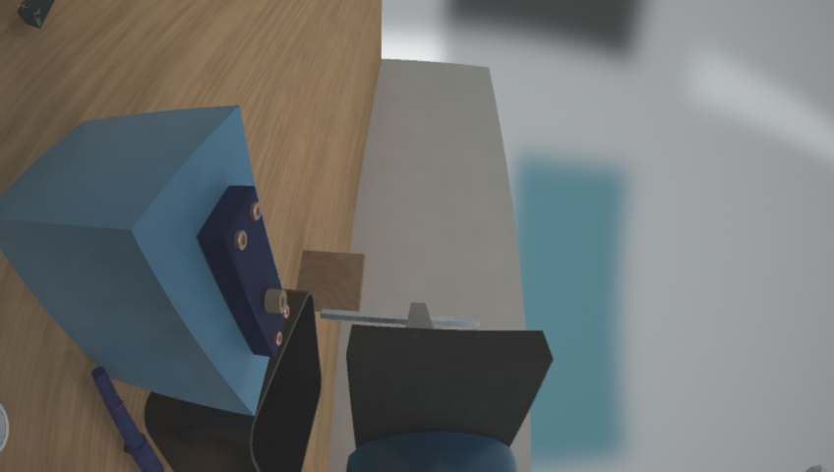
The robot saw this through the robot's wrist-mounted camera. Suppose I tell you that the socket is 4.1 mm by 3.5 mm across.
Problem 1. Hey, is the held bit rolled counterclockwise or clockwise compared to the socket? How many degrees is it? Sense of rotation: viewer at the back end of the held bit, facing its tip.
Hard to tell from this view: probably between 27° clockwise and 15° counterclockwise. I'd look again from closer, or from another side.

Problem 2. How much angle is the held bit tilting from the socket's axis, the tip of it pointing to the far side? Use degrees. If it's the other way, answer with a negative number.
0
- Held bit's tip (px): [321, 313]
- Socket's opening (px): [283, 301]
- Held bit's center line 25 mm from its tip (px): [395, 319]
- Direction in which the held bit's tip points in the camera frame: [-1.00, -0.06, -0.04]
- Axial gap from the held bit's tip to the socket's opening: 14 mm
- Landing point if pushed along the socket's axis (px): [280, 309]
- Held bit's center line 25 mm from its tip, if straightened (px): [395, 319]
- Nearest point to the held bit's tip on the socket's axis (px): [323, 305]
